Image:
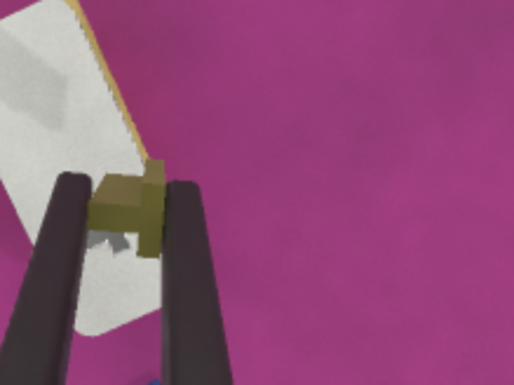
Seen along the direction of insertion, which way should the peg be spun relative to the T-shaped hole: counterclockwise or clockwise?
It should be spun counterclockwise.
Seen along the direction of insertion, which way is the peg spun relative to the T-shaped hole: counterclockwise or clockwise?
It's spun clockwise.
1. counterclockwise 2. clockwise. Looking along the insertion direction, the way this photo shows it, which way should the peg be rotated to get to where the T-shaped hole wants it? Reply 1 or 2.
1
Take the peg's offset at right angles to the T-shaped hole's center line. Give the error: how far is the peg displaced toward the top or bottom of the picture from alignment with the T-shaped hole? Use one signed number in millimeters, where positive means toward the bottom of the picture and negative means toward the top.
-15.5 mm
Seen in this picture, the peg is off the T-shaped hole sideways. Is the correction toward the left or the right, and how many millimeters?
Toward the left, 9.9 mm
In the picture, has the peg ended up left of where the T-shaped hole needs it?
No
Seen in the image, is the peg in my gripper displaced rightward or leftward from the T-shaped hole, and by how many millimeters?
Rightward, 9.9 mm
